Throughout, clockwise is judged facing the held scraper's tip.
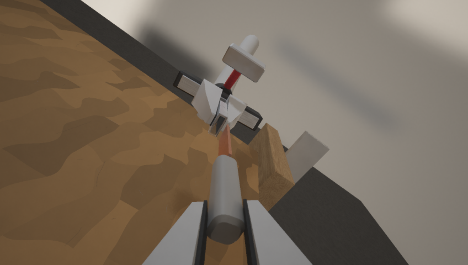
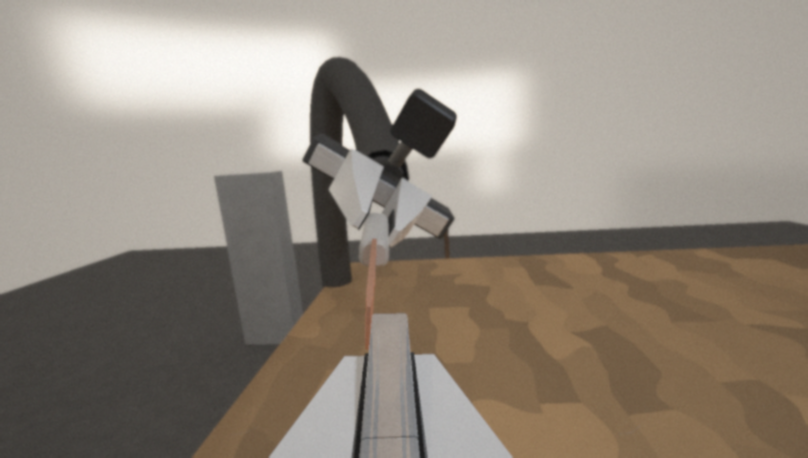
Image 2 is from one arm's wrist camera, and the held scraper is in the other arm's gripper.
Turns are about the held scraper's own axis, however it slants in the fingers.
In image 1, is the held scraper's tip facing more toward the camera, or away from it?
Away

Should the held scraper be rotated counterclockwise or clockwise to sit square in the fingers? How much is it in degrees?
Clockwise, 27°

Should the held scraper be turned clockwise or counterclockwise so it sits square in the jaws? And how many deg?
Clockwise, 27°
